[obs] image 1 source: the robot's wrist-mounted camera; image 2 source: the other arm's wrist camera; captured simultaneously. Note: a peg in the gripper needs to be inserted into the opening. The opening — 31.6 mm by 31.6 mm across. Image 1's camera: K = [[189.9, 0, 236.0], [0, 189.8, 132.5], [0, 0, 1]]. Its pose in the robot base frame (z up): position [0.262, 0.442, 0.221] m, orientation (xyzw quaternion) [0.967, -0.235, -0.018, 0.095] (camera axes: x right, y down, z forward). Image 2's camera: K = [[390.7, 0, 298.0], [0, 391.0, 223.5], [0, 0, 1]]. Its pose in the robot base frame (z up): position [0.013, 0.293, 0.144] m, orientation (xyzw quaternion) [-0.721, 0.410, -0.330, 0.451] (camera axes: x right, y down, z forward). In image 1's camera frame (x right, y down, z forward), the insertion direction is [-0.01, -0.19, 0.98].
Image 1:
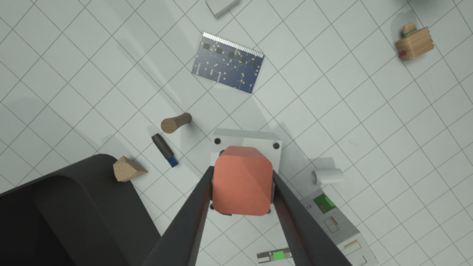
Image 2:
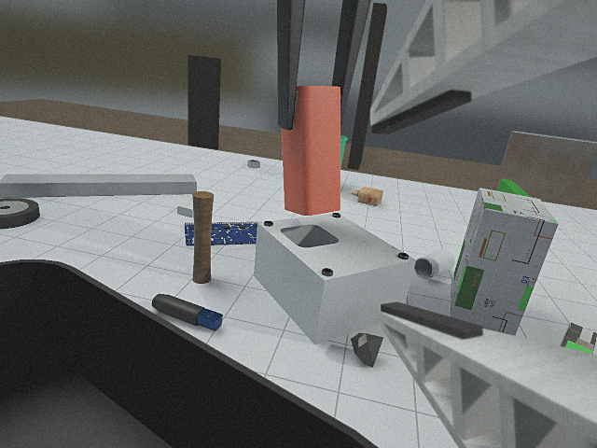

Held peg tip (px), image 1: (241, 162)
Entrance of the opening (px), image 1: (233, 165)
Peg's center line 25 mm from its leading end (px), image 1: (241, 167)
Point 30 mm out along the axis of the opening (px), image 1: (233, 178)
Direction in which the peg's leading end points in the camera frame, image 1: [0.02, 0.00, 1.00]
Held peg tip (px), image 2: (312, 209)
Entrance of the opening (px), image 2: (309, 235)
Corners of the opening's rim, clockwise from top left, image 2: (276, 228), (316, 223), (342, 242), (301, 249)
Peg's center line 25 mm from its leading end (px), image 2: (311, 171)
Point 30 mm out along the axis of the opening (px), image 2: (314, 191)
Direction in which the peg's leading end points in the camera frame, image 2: [0.03, 0.97, 0.24]
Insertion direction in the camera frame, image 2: [-0.11, 0.92, 0.38]
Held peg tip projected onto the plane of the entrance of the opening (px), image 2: (309, 229)
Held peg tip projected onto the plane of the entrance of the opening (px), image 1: (240, 157)
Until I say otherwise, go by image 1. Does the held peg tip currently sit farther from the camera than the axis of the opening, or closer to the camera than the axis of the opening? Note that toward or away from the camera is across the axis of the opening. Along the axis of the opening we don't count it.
Closer
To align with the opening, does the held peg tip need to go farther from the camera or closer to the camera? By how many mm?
8 mm farther
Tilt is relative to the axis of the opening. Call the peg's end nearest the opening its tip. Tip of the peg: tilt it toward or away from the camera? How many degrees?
Toward, 11°
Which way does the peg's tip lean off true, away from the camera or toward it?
Away
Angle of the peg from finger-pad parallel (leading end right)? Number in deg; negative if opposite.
2
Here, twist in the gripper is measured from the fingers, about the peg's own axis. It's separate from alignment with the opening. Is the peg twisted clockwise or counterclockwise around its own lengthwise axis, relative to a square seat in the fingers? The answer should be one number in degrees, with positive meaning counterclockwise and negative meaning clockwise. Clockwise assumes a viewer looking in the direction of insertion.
0
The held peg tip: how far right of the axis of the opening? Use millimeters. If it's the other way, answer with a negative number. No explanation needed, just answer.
7
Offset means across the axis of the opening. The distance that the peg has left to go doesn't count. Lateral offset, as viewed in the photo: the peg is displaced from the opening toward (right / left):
Right
